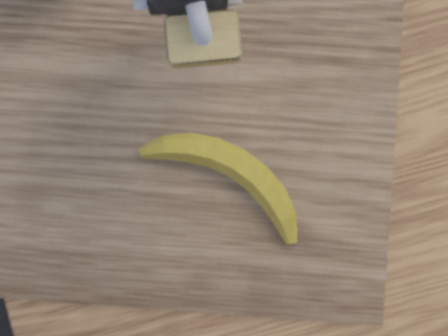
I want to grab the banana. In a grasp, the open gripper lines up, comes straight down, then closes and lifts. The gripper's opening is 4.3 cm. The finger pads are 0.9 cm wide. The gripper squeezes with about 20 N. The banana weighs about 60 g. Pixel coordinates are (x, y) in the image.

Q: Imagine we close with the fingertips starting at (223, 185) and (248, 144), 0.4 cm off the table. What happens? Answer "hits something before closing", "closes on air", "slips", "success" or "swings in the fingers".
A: success
